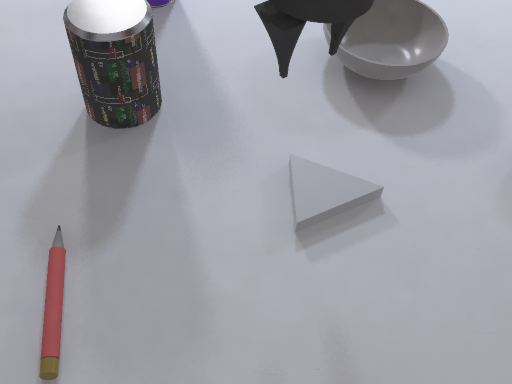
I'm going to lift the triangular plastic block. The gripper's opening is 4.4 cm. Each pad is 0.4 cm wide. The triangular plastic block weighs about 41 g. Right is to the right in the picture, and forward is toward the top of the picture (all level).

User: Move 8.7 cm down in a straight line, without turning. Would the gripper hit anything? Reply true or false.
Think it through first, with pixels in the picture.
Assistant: Path of the gripper's tip: (308, 64) to (296, 143)
Height above the table: 12.0 cm to 3.3 cm
Nothing is in the way.
Answer: false
